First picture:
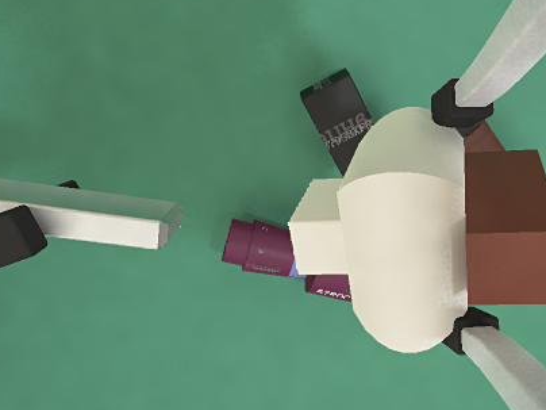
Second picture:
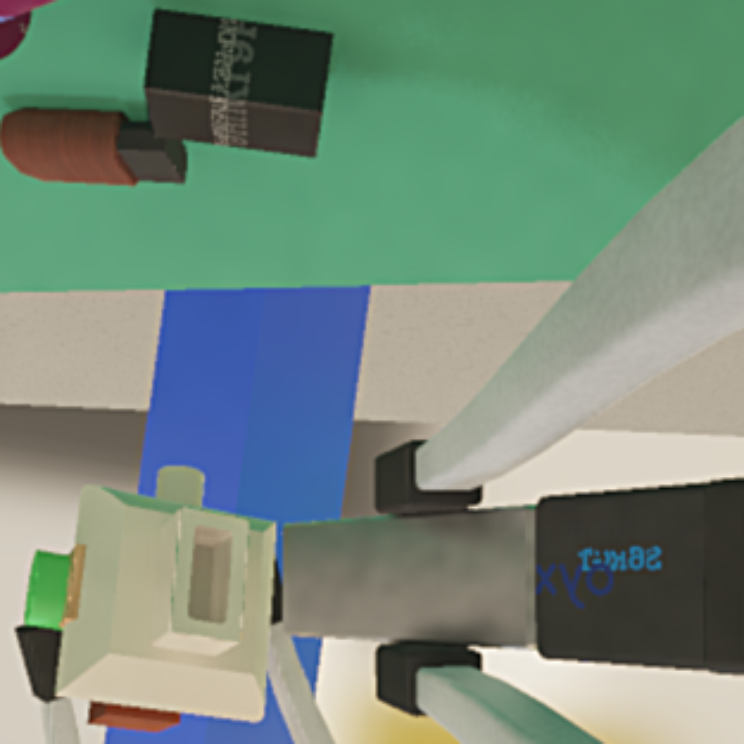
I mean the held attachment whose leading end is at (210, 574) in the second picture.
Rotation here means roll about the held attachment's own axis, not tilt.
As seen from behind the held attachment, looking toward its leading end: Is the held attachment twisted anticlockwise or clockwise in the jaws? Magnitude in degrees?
Anticlockwise, 27°
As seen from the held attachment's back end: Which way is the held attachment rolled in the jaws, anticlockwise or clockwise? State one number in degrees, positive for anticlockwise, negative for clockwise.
27
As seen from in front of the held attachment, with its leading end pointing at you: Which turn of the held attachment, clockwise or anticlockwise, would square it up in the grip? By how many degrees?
Anticlockwise, 27°
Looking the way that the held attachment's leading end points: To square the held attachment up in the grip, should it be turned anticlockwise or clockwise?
Clockwise
